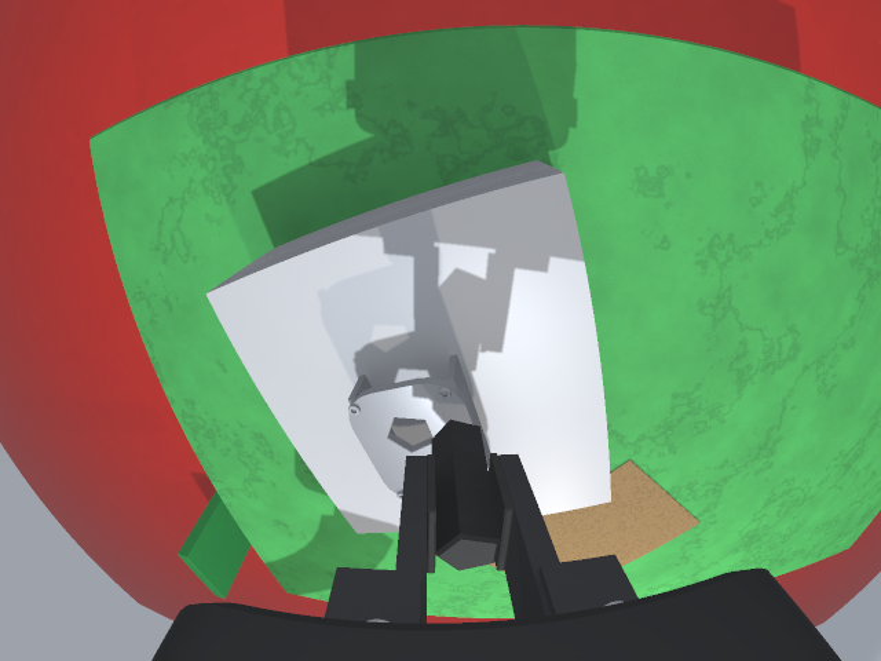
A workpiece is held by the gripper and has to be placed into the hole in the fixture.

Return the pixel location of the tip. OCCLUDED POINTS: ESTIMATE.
x=457, y=437
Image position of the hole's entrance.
x=410, y=434
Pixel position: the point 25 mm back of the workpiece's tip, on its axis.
x=462, y=488
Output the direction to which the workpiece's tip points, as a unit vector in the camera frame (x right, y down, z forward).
[-0.01, -0.41, 0.91]
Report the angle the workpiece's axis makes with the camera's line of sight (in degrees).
40°
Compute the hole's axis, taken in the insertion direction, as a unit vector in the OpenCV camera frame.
[0.13, -0.47, 0.87]
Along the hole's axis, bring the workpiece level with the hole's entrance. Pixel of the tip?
x=459, y=421
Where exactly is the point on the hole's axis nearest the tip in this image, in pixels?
x=406, y=449
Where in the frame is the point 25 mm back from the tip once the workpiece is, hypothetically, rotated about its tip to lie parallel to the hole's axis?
x=451, y=491
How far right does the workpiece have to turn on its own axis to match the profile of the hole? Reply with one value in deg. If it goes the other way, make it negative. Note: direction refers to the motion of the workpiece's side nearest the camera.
-18
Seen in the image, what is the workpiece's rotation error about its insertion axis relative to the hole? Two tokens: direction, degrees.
clockwise 18
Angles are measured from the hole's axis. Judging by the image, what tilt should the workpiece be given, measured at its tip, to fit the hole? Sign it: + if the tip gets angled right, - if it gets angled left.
7°
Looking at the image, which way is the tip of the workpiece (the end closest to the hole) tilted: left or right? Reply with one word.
left
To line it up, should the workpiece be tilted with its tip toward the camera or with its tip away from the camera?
Tilt it 5° with its tip toward the camera.
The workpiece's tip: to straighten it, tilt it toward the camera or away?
Toward, by 5°.
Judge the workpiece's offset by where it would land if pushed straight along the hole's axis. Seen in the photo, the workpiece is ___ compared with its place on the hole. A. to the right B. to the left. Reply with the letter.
A
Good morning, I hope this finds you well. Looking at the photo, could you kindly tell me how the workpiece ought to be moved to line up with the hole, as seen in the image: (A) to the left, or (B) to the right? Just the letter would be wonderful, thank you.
A
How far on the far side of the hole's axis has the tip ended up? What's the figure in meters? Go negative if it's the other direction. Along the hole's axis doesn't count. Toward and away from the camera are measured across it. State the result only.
-0.0109
